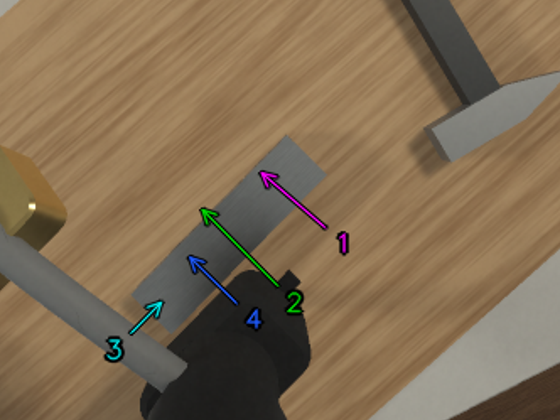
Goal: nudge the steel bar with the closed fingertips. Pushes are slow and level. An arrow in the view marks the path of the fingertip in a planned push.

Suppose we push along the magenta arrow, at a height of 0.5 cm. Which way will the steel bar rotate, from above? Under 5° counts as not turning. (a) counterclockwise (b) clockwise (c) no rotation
a
